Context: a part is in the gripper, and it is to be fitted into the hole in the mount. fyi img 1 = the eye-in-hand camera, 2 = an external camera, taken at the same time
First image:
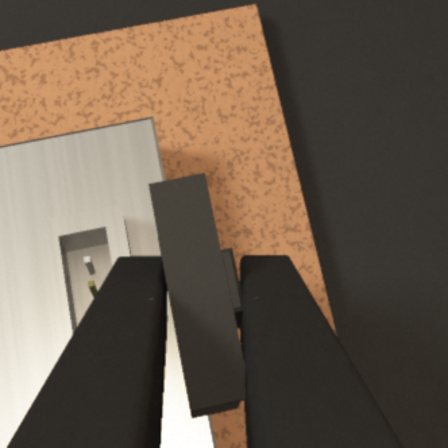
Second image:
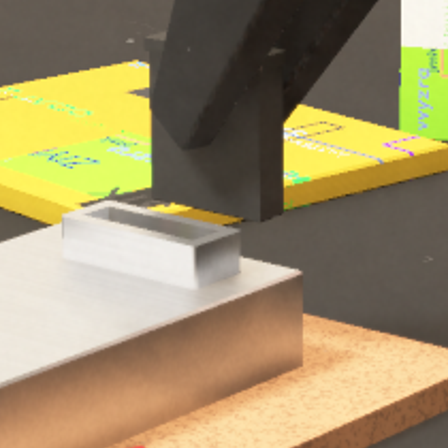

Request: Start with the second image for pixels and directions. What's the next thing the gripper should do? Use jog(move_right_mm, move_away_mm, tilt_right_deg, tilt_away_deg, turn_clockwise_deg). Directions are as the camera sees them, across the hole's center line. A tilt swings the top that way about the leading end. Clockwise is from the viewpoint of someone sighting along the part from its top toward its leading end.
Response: jog(-9.9, -7.1, 0, 0, 0)
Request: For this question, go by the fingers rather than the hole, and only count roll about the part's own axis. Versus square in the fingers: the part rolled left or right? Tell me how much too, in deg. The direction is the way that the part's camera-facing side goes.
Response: Right, 11°
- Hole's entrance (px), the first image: [95, 318]
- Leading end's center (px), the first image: [196, 322]
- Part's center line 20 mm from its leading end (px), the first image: [197, 294]
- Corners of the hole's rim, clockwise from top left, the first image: [58, 236], [105, 226], [135, 407], [84, 418]
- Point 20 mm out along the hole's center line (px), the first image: [81, 290]
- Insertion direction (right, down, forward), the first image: [-0.03, 0.44, 0.90]
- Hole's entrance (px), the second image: [149, 222]
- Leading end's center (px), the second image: [216, 207]
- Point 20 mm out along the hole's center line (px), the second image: [147, 90]
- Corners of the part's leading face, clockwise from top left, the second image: [151, 199], [175, 192], [283, 215], [260, 223]
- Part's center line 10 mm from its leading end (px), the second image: [216, 142]
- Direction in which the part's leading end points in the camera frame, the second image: [0.02, 0.96, 0.28]
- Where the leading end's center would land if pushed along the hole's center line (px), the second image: [216, 208]
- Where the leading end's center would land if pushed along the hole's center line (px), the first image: [196, 322]
